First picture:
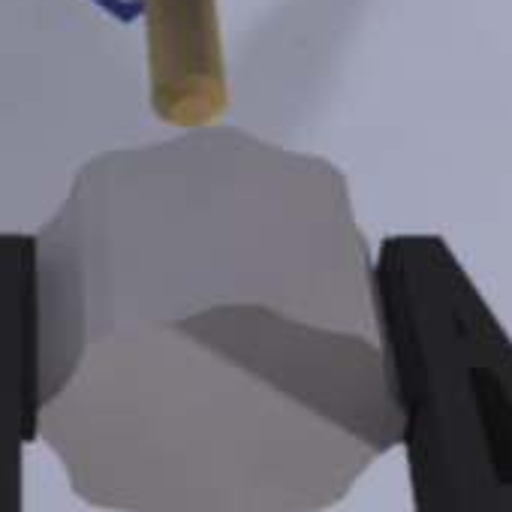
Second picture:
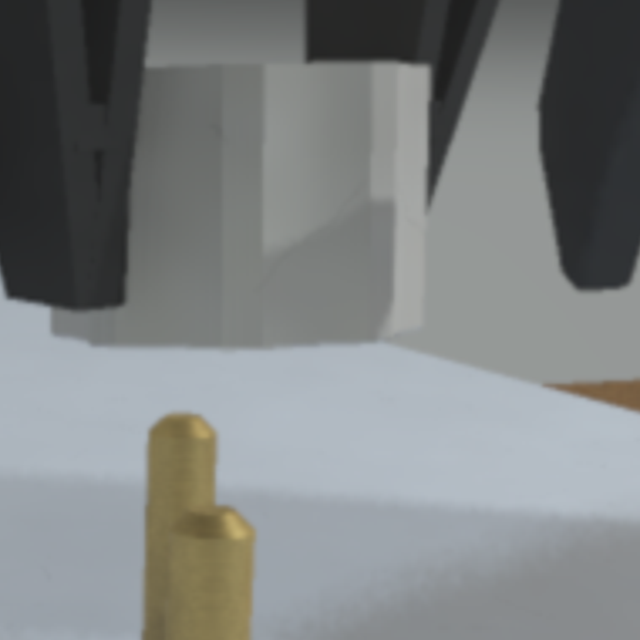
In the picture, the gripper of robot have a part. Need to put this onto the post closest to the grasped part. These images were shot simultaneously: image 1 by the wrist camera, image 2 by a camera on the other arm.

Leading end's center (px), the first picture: [200, 245]
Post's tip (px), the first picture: [190, 112]
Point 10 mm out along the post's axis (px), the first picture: [198, 189]
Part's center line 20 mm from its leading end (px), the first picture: [220, 422]
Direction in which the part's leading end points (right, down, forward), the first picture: [0.01, -0.65, 0.76]
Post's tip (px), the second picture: [212, 509]
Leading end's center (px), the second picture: [235, 331]
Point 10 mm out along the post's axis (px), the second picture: [217, 392]
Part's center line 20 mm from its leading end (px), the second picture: [235, 75]
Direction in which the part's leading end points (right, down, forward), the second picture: [0.02, 0.96, 0.28]
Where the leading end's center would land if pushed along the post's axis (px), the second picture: [227, 513]
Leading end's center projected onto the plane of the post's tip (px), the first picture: [188, 125]

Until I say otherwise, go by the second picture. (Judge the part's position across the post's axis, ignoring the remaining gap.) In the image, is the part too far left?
No

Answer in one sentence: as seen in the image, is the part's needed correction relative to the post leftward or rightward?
Its needed correction is leftward.

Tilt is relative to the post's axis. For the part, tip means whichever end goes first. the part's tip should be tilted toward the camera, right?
no

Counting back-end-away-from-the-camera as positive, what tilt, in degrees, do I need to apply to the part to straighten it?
-2 degrees

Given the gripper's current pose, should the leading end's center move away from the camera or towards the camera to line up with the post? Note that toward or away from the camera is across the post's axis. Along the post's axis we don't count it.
Away

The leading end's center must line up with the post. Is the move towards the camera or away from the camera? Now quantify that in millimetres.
Away, 1 mm

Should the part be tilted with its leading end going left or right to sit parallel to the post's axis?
Left

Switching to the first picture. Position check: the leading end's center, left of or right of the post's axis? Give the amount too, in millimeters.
0 mm
